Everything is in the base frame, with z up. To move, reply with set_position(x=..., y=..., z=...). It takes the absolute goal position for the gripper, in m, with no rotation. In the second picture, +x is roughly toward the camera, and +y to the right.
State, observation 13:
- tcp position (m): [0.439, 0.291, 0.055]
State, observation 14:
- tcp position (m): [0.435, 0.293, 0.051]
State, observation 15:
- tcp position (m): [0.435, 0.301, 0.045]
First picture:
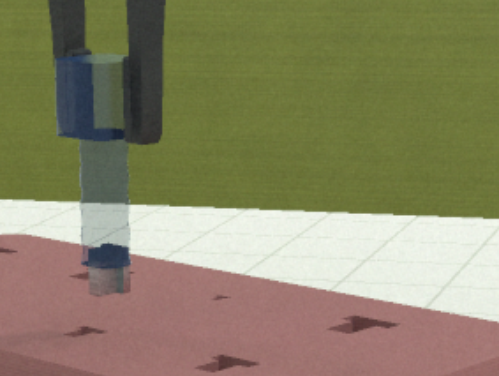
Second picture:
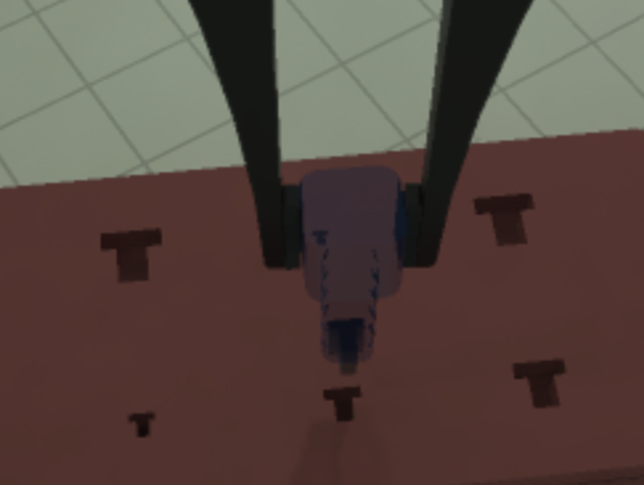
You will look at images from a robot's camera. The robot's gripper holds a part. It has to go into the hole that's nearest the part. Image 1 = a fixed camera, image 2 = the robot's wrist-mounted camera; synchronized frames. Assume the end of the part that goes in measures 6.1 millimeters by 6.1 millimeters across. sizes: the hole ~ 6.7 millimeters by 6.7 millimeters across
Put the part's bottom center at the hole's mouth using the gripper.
set_position(x=0.440, y=0.301, z=0.039)

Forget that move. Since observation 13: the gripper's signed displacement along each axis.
[-0.004, 0.010, -0.010]

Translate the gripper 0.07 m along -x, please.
set_position(x=0.365, y=0.301, z=0.045)
